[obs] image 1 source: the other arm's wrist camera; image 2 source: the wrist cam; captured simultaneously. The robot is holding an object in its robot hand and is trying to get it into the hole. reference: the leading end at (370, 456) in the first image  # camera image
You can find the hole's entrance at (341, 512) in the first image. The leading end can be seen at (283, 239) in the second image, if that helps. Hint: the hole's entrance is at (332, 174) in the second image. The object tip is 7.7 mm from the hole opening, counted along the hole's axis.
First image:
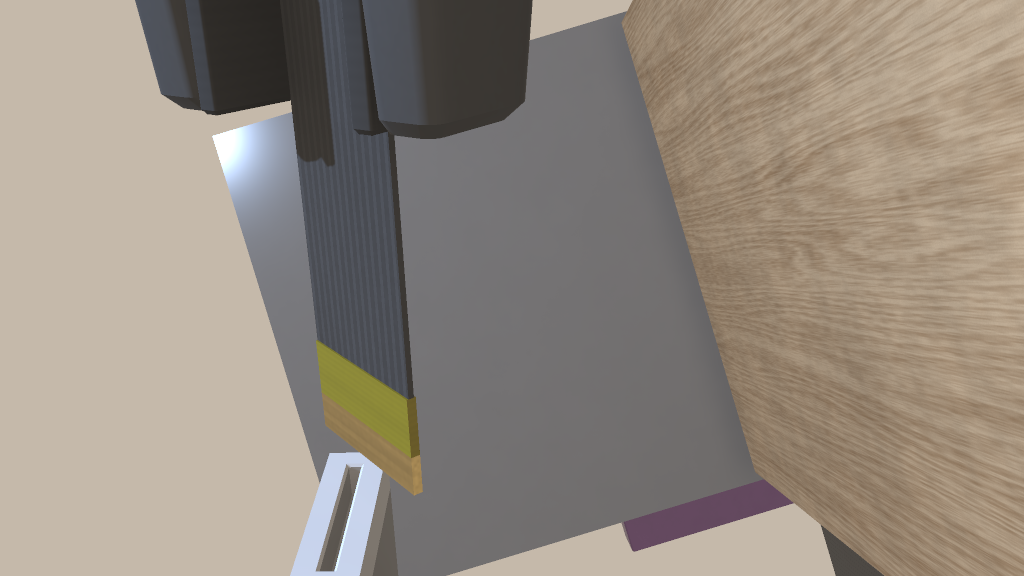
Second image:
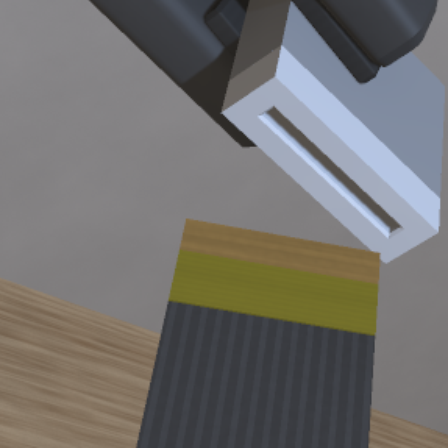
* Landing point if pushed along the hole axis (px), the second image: (292, 184)
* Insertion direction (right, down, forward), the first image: [0.03, 0.92, 0.38]
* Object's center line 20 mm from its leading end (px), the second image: (259, 413)
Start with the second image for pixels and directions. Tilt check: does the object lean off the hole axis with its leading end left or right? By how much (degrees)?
Left, 1.4 degrees
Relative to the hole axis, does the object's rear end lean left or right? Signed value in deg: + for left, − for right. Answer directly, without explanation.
-1.4
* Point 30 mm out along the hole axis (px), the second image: (298, 421)
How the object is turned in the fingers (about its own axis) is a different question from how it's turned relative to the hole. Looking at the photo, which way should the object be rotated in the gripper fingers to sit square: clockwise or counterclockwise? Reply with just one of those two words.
counterclockwise
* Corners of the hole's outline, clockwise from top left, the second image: (261, 116), (273, 109), (400, 228), (389, 235)
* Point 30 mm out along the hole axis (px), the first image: (311, 244)
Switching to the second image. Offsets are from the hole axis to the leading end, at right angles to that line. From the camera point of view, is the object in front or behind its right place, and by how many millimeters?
Behind, 2.0 mm
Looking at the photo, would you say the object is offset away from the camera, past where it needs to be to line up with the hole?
Yes
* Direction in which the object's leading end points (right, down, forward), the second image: [0.00, -0.56, 0.83]
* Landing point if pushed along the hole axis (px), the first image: (377, 519)
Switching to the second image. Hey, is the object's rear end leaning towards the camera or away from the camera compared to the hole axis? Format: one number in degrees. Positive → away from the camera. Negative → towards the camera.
+1.0
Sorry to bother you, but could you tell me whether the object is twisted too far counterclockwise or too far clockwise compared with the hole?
Counterclockwise
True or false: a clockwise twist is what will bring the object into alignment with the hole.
True
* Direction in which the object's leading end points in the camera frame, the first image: [0.03, 0.94, 0.35]
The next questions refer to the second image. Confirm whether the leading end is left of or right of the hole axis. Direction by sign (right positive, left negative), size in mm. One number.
-3.6
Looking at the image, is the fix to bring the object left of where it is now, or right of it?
The fix is to bring it right.
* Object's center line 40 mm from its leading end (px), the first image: (332, 51)
